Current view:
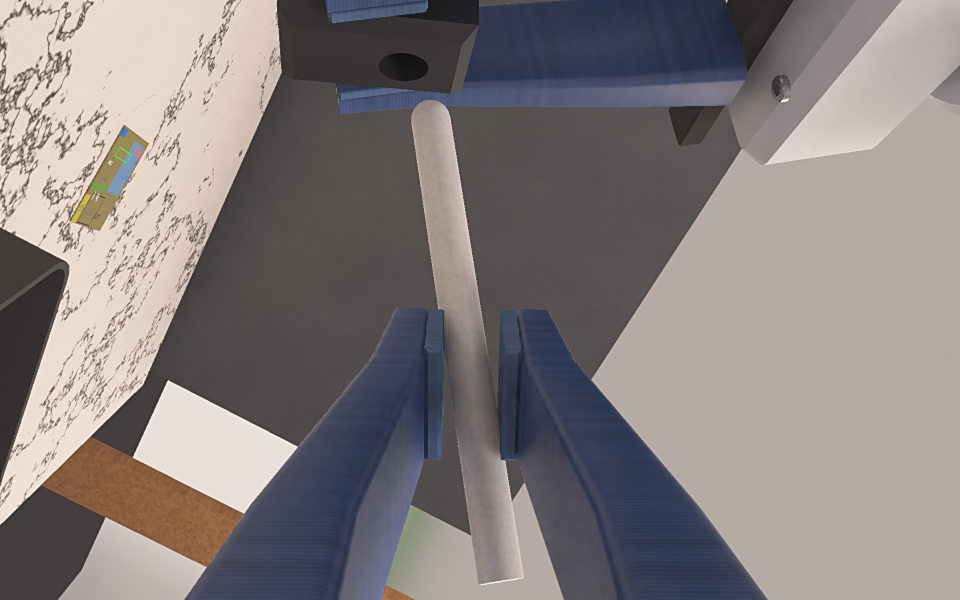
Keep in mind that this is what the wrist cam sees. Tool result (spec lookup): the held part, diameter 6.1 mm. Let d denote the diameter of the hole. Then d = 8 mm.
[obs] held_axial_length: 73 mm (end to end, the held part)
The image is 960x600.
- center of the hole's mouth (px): x=403, y=67
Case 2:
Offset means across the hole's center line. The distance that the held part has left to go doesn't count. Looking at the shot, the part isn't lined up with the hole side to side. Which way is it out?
Right
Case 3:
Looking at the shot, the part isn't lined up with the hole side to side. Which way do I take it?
Left
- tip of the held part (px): x=428, y=103
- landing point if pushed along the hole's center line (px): x=429, y=70
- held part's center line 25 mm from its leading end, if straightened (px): x=424, y=250
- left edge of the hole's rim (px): x=378, y=66
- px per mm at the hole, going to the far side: 3.5
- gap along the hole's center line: 5.9 mm
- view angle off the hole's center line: 57°
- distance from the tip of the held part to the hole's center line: 4.1 mm
